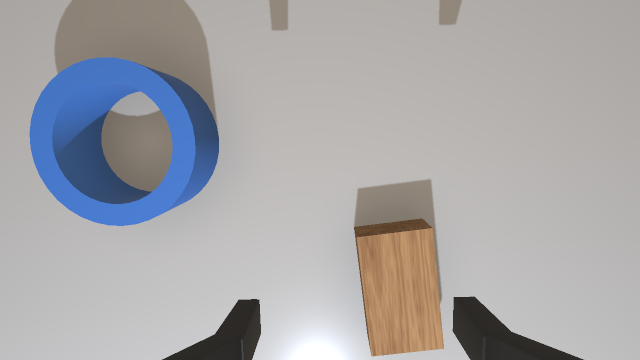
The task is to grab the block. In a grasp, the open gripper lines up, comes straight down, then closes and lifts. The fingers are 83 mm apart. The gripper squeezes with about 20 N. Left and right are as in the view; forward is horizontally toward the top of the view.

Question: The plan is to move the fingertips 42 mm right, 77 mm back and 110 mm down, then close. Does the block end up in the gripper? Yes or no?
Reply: Yes

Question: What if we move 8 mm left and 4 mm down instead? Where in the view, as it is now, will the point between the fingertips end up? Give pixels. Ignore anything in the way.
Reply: (336, 310)

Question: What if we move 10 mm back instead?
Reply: (355, 336)
